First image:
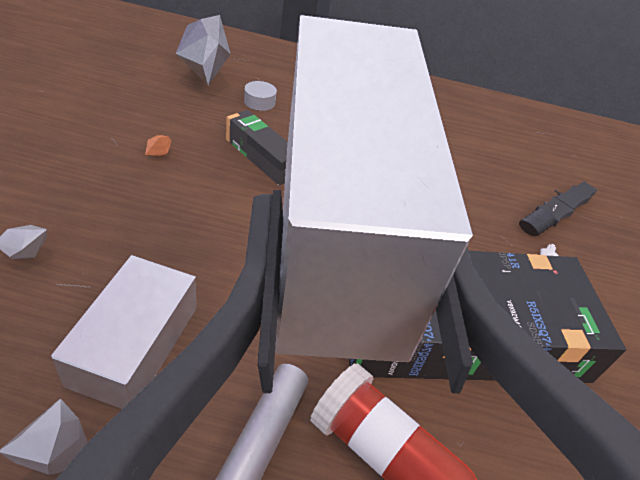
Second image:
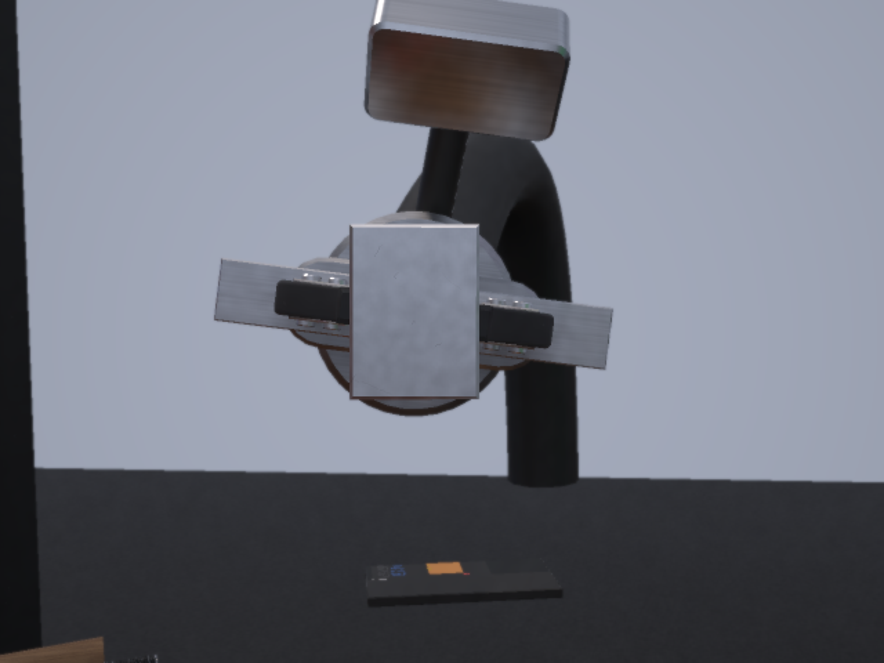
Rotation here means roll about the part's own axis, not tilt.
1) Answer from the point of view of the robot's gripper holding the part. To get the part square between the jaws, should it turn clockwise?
No

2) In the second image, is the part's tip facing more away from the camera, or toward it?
Toward

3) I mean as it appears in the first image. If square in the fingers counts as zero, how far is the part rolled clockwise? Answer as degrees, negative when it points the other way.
7

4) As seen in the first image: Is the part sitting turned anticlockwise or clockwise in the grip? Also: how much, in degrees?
Clockwise, 7 degrees

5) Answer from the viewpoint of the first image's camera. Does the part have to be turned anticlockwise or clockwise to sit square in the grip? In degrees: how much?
Anticlockwise, 7 degrees
